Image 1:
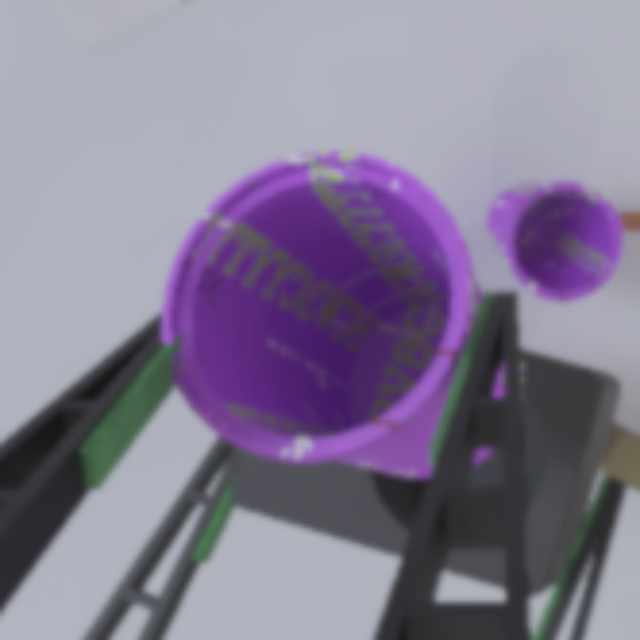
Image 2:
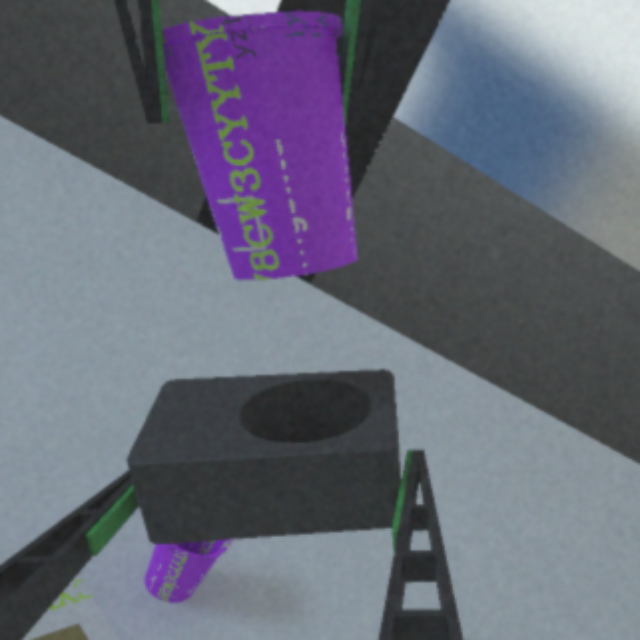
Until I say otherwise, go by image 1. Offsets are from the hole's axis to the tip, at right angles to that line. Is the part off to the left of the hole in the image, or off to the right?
It's off to the right.
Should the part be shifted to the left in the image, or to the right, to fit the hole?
It should be shifted to the left.
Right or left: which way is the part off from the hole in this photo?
It's off to the right.
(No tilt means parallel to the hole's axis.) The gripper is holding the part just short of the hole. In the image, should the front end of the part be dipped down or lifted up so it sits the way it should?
up
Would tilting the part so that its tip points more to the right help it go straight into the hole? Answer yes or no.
no
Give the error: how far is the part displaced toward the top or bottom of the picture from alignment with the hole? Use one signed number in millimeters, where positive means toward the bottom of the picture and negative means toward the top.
-10 mm
